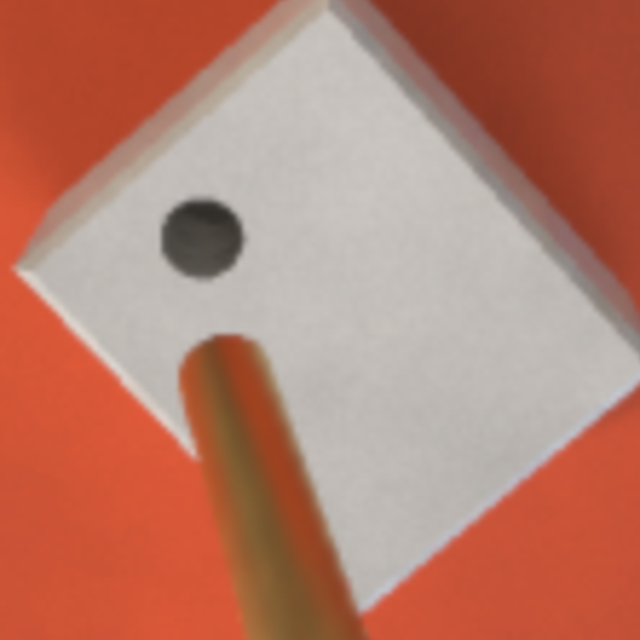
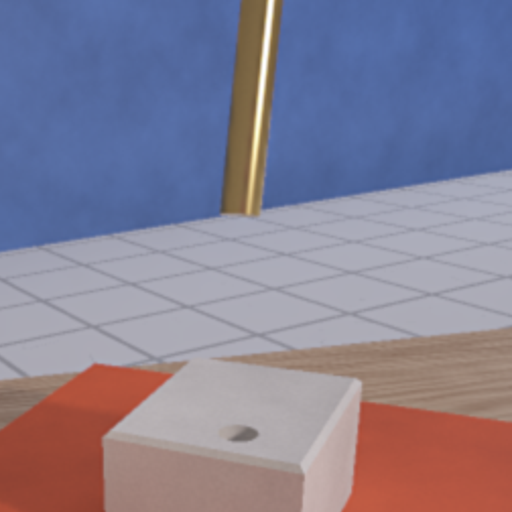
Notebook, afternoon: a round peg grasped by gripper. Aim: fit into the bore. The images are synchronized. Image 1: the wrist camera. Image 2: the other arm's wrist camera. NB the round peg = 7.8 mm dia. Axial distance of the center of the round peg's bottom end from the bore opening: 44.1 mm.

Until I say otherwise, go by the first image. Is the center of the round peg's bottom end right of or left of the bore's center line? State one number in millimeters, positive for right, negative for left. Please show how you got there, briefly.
Tip at (225, 376), bore at (202, 238)
Gap along the axis ≈ 44.1 mm
Pushed straight in, it lands at (247, 251)
Its miss has a component of 45.2 px right
Scale that way ≈ 9.93 px/mm
Offset = 45.2 / 9.93 = 4.6 mm
Answer: 4.6
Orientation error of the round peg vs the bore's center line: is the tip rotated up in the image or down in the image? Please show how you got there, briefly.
Tip at (225, 376)
30 mm back along its center line: (287, 576)
If it were straight, that would be at (202, 503)
The difference has a component of 79.5 px down in the image
At about 13.72 px/mm, that's 79.5 / 13.72 = 5.8 mm
Its back end leans asin(5.8 / 30) = 11° that way, so its tip points up in the image
Answer: Up
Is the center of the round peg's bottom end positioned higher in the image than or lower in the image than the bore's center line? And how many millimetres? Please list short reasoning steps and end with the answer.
Tip at (225, 376), bore at (202, 238)
Gap along the axis ≈ 44.1 mm
Pushed straight in, it lands at (247, 251)
Its miss has a component of 12.6 px down in the image
Scale that way ≈ 9.66 px/mm
Offset = 12.6 / 9.66 = 1.3 mm
Answer: Lower, 1.3 mm
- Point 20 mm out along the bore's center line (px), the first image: (188, 287)
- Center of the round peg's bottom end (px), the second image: (239, 215)
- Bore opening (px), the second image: (238, 433)
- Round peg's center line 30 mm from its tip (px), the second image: (256, 50)
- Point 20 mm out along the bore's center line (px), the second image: (241, 341)
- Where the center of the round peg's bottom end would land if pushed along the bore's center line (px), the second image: (232, 424)
